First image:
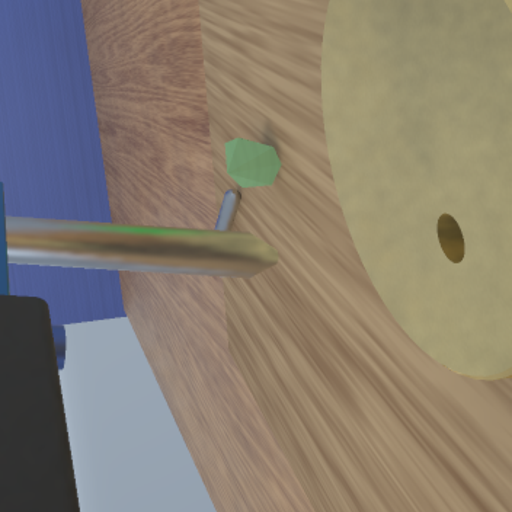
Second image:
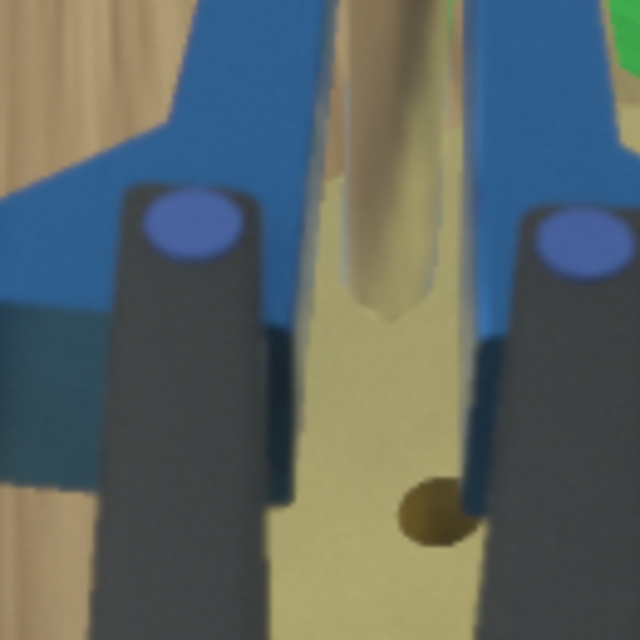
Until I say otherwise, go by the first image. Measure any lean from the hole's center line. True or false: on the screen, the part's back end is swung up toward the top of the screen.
True
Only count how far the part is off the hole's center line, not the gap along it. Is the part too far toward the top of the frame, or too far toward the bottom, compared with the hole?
Too far toward the top
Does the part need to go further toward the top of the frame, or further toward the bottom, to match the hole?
Further toward the bottom
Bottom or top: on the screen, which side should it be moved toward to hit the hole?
bottom
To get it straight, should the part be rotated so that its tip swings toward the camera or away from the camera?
Toward the camera
